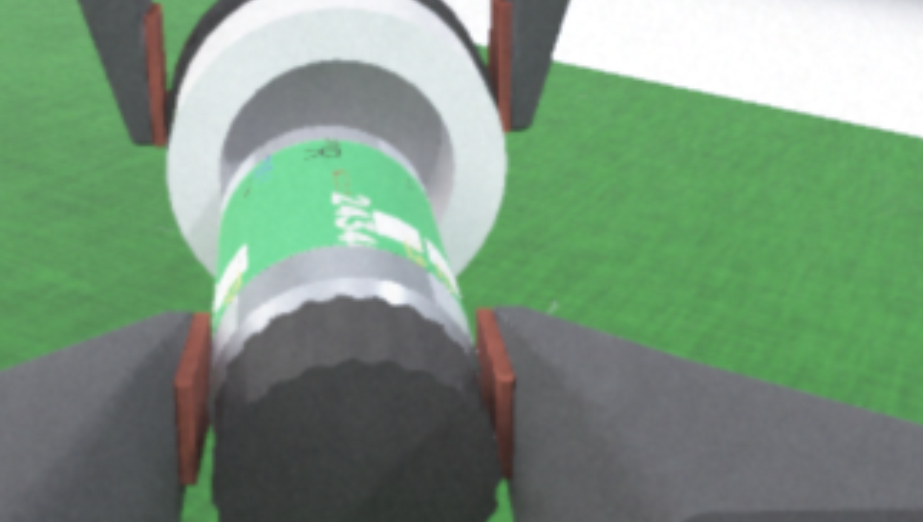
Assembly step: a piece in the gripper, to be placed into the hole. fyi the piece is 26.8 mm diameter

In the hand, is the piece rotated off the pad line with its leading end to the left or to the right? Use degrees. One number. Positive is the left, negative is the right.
3

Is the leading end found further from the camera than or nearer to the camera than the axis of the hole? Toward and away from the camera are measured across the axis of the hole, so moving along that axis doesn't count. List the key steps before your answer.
Leading end at (325,219), hole at (337,173)
Gap along the axis ≈ 1.9 mm
Pushed straight in, it lands at (324,213)
Its miss has a component of 38.4 px further from the camera
Scale that way ≈ 7.18 px/mm
Offset = 38.4 / 7.18 = 5.3 mm
=> further

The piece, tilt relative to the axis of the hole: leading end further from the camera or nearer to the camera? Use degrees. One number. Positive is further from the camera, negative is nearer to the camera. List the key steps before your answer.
If it were straight, the piece would be seen about 23° from end-on
It's seen about 23° from end-on
Its tail end leans 23 - 23 = 0°
=> 0
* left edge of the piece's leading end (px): (237,229)
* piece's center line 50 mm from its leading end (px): (350,432)
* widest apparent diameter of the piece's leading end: 177 px
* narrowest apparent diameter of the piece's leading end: 162 px
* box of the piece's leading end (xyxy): [236, 136, 412, 298]
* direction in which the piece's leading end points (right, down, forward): [-0.06, -0.39, 0.92]
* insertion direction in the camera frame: [-0.05, -0.39, 0.92]
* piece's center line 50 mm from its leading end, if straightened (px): (345,432)
